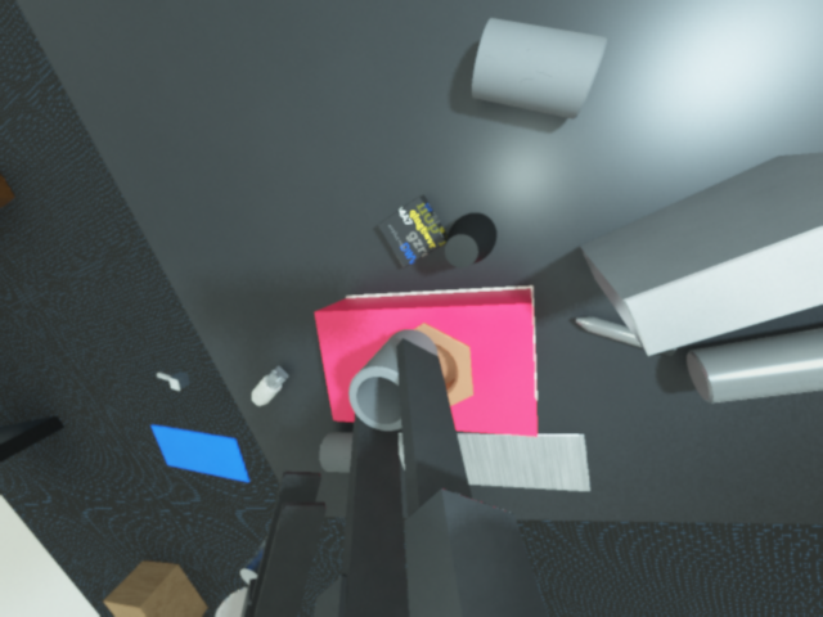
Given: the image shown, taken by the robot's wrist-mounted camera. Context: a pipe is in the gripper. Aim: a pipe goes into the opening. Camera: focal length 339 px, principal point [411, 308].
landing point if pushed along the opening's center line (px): [411, 354]
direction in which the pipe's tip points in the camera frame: [0.26, -0.27, 0.93]

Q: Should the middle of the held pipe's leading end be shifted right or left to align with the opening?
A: right
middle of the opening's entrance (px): [428, 370]
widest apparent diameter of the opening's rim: 56 px
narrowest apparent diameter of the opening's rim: 48 px
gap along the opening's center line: 1.0 mm

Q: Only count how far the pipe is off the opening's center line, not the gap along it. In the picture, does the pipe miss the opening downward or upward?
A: It misses upward in the picture.

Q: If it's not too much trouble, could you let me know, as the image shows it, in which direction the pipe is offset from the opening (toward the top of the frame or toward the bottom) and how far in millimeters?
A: Toward the top of the frame, 8.5 mm
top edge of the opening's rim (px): [428, 344]
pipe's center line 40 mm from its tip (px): [387, 391]
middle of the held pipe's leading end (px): [411, 354]
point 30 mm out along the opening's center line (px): [411, 397]

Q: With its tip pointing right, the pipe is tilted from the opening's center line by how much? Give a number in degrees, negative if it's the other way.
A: -3

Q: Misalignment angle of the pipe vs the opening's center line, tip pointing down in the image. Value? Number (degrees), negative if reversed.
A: -1
